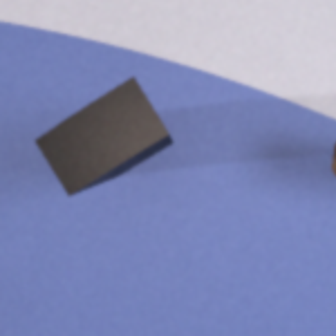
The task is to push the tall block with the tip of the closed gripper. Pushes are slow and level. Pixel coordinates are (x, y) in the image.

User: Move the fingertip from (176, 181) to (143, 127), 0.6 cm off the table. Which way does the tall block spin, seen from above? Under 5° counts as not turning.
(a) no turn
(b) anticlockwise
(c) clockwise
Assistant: b
